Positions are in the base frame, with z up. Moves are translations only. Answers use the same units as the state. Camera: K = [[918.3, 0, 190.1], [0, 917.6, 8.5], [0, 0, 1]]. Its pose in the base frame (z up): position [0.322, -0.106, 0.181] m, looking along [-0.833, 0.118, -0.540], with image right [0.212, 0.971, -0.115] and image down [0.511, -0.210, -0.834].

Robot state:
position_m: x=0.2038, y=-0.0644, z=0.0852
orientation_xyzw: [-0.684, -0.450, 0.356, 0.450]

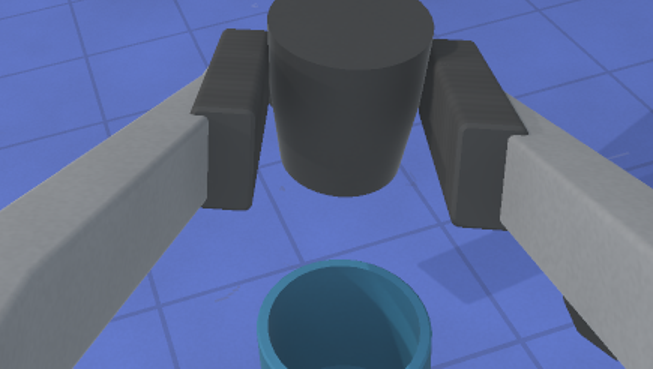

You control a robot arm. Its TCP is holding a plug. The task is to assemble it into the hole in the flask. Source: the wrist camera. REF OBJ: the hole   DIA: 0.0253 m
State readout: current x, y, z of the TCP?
x=0.2038, y=-0.0644, z=0.0852

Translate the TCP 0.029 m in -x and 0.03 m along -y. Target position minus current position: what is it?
x=-0.0290, y=-0.0300, z=0.0000

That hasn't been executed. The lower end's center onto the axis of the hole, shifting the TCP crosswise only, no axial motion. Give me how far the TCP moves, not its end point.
x=0.0198, y=-0.0072, z=0.0000

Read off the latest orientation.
[-0.684, -0.450, 0.356, 0.450]
